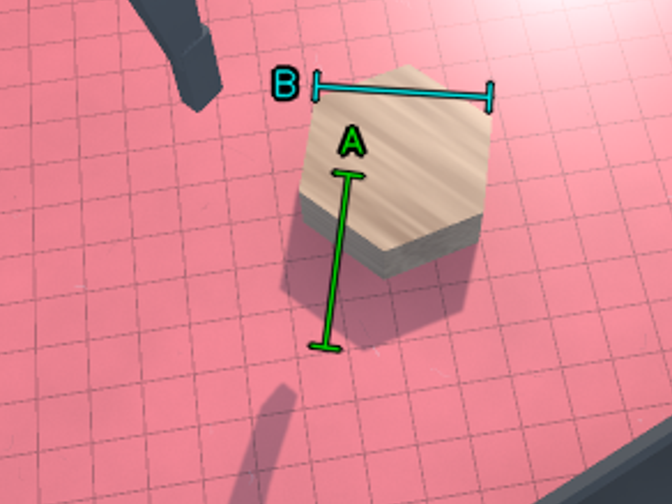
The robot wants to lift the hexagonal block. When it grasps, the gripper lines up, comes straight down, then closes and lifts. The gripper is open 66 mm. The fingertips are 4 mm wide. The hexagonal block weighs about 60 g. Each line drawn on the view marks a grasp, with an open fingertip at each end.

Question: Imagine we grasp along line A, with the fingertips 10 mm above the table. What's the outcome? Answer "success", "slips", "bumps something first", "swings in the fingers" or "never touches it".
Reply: bumps something first
